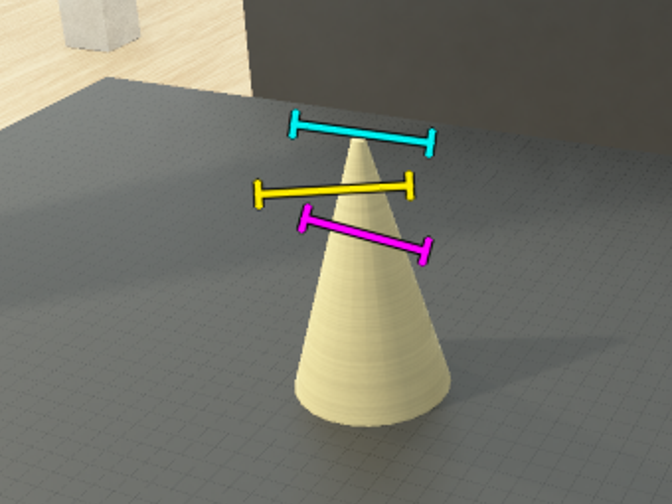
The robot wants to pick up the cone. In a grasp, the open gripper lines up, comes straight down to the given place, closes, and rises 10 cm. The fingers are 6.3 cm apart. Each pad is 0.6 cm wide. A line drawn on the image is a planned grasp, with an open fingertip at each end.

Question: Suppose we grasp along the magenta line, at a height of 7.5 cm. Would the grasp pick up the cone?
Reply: Yes
